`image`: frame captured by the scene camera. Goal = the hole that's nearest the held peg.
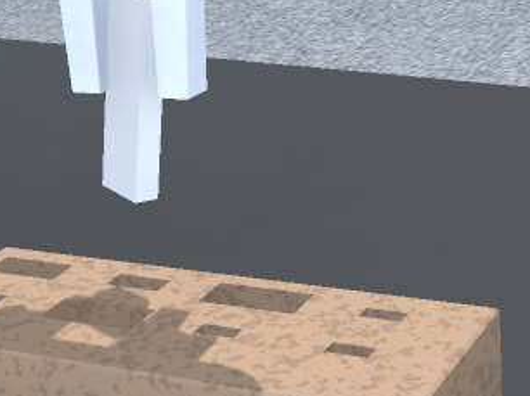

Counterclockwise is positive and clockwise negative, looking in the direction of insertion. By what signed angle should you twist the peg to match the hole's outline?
+25.2°

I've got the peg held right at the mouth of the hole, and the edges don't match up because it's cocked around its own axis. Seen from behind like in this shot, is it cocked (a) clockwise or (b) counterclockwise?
a

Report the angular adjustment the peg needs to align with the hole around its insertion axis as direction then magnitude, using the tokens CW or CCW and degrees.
CCW 25.2

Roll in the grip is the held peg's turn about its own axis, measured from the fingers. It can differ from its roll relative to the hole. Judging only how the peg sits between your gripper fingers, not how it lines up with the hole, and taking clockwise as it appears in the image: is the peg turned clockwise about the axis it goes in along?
Yes

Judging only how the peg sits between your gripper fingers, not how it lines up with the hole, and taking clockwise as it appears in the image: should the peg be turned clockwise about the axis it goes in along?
No

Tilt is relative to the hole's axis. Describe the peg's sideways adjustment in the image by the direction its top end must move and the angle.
Left, 7.8°
